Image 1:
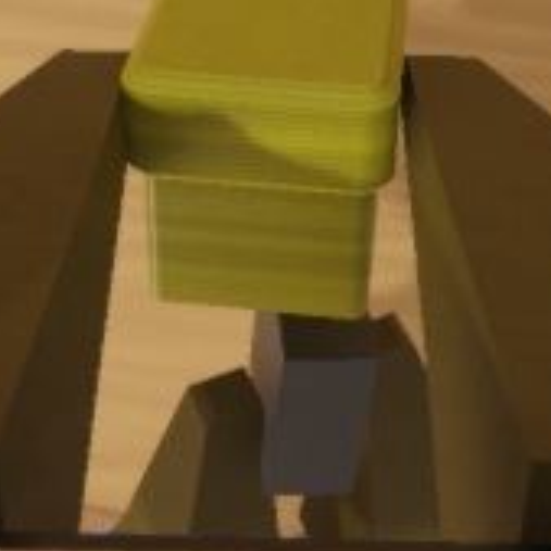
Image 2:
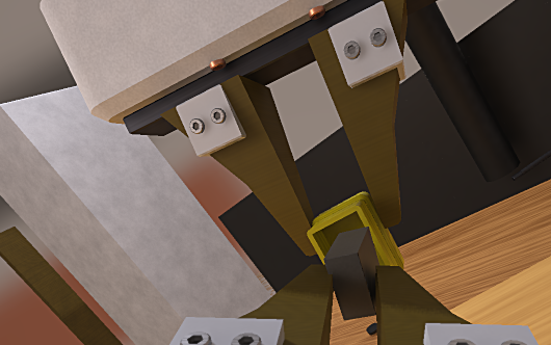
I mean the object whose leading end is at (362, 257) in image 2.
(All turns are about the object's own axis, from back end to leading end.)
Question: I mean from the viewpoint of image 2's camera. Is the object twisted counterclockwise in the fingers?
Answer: yes

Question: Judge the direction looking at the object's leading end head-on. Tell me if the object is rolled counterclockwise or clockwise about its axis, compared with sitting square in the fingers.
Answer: clockwise

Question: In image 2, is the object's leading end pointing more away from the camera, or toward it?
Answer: away
